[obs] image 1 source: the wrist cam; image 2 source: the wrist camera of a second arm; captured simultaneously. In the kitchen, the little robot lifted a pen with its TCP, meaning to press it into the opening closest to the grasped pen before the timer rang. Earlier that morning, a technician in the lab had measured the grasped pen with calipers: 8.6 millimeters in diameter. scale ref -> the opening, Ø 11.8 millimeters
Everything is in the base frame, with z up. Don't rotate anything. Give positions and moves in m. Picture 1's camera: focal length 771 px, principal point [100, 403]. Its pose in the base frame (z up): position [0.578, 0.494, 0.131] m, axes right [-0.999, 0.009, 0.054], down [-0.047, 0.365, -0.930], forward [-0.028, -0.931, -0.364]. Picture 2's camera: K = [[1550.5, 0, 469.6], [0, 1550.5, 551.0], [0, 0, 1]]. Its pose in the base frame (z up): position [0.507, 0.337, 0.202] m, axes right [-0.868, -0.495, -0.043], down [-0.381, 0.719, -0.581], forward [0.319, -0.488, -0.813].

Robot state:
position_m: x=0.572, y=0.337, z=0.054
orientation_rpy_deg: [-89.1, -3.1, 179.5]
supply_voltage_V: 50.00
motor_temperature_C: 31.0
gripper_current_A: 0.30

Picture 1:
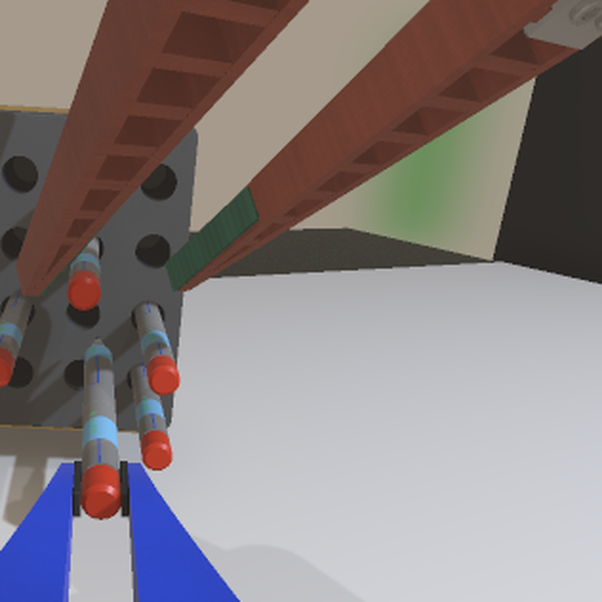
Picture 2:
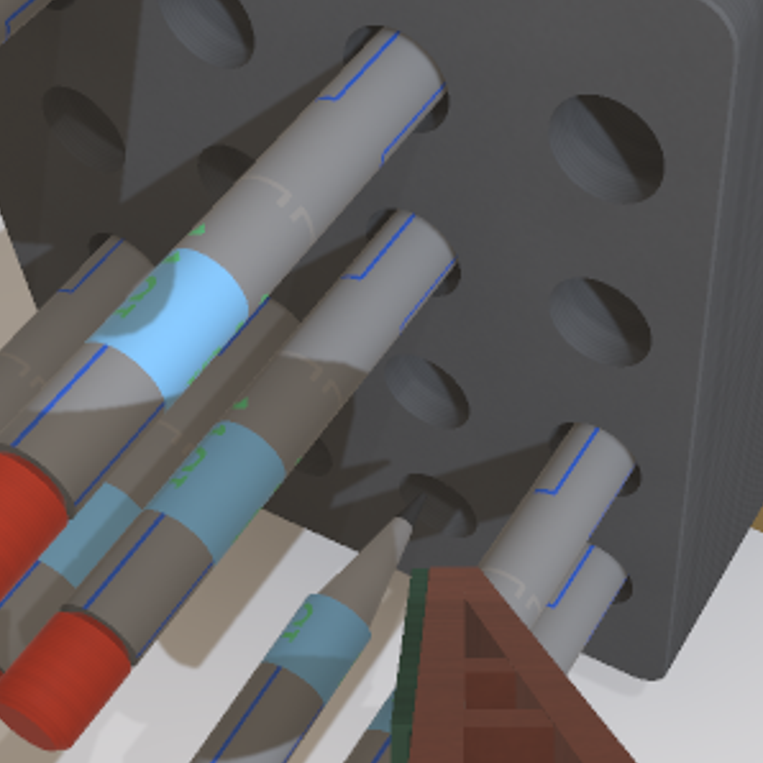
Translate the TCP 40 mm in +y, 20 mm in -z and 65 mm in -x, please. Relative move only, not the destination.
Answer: x=-0.065, y=0.040, z=-0.020
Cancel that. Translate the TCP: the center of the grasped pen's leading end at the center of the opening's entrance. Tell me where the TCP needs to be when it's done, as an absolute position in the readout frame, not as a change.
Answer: x=0.577, y=0.327, z=0.059
